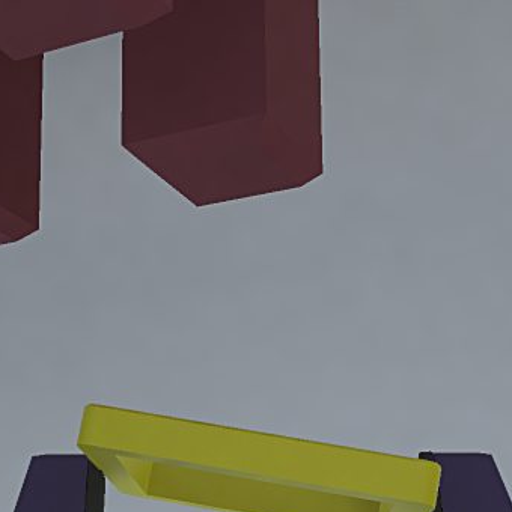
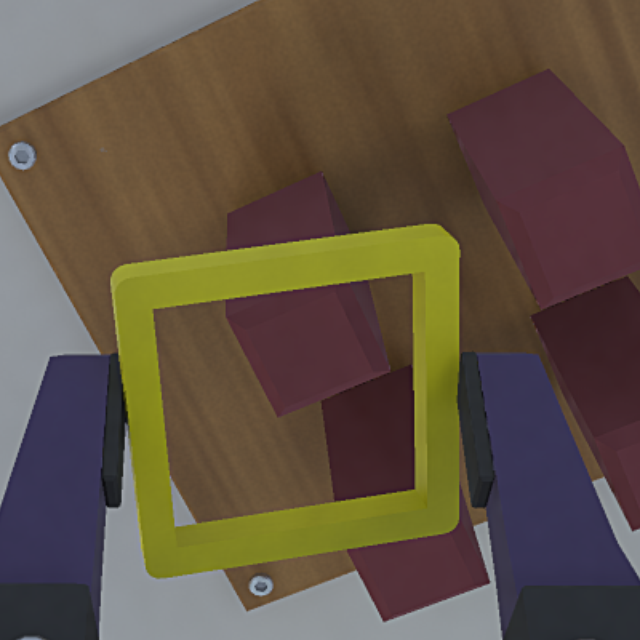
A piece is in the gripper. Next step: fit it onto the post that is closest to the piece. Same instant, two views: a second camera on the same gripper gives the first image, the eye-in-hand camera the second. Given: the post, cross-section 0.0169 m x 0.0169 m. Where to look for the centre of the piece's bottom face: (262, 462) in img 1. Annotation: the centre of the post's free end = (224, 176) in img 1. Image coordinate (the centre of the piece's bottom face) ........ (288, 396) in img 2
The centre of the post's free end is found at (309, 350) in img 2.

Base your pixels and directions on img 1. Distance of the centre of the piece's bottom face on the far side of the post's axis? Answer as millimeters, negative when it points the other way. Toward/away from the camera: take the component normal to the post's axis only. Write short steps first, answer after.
Img 1: leading end at (262, 462), post at (224, 176)
Img 2: leading end at (288, 396), post at (309, 350)
Let g be the gap along the axis, d the offset away from img 1's camera, and s the offset to the right in img 1
s ≈ 3.9 mm
In img 1 it looks 31.5 mm out along the axis: 0.92 g + 0.4 d - 0.01 s = 31.5
In img 2 it looks 4.7 mm out along the axis: 0.43 g - 0.9 d - 0.09 s = 4.7
Solving: g = 30.4 mm, d = 8.9 mm
Final answer: +8.9
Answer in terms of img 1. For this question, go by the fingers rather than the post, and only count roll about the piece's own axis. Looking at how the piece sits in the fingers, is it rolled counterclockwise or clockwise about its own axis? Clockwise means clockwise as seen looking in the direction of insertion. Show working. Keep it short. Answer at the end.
Across its leading end, its midline runs from (108, 435) to (423, 489)
Square in the fingers, that would run from (106, 433) to (422, 491)
So it's rolled about 4° counterclockwise
Final answer: Counterclockwise
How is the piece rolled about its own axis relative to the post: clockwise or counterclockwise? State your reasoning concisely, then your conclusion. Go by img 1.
Across its leading end, its midline runs from (108, 435) to (423, 489)
Matched to the post, that would run from (125, 447) to (418, 478)
So it's rolled about 21° clockwise
Final answer: Clockwise
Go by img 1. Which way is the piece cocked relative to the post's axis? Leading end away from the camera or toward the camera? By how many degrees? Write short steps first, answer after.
If it were straight, the piece would be seen about 80° from end-on
It's seen about 81° from end-on
Its rear end leans 81 - 80 = 1° away from the camera, so its leading end points toward the camera
Final answer: Toward, 1 deg
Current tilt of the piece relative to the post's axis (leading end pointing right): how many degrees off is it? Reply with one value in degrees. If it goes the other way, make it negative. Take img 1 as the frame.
+11
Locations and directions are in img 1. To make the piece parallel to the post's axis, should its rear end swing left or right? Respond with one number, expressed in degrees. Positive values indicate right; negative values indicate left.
+11
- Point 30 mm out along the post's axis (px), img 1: (226, 442)
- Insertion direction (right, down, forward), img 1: [0.00, -0.98, 0.20]
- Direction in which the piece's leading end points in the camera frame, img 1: [0.19, -0.97, 0.17]
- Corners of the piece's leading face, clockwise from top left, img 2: (108, 265), (445, 220), (446, 512), (142, 560)
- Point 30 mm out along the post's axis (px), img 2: (324, 464)
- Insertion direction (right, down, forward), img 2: [0.04, -0.41, 0.91]
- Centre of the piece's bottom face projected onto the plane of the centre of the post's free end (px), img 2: (279, 290)
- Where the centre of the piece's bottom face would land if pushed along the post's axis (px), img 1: (259, 207)
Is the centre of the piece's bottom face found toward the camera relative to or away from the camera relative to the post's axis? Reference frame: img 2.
Toward
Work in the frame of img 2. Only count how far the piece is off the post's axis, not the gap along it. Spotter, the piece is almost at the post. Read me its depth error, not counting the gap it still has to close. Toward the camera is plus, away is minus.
+9.3 mm
